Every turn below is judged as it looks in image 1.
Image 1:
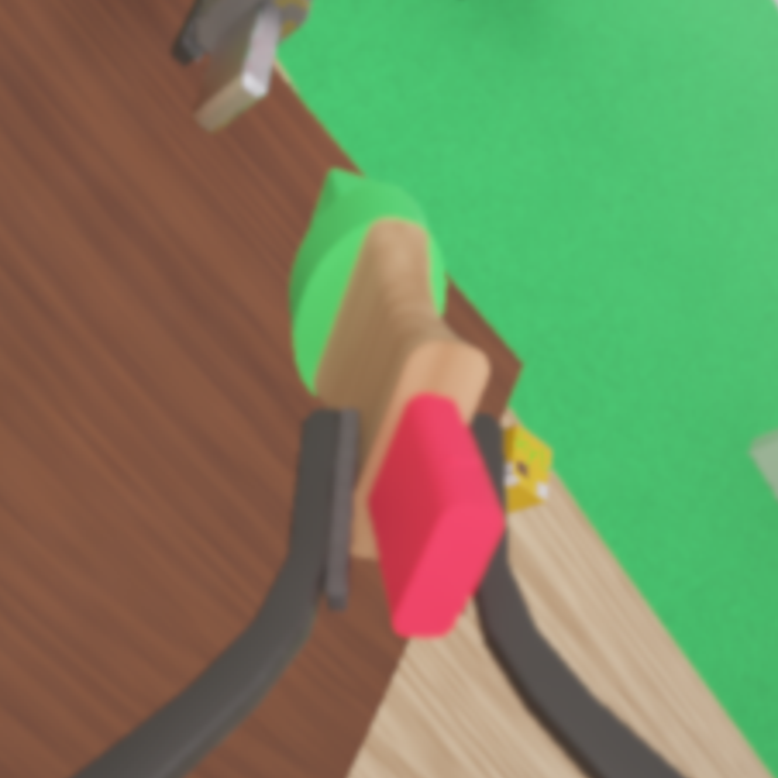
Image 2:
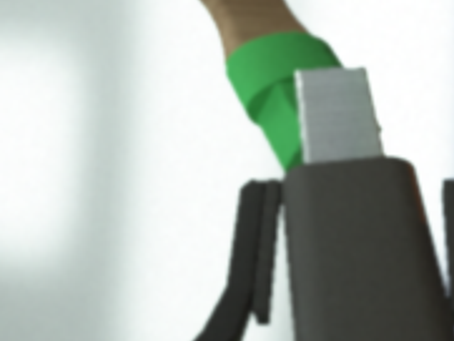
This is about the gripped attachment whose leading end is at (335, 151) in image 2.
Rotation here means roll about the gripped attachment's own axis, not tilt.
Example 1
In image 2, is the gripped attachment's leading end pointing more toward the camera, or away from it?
Toward
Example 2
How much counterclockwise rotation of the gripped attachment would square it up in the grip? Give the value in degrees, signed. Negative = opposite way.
18
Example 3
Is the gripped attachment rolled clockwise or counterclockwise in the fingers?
Clockwise
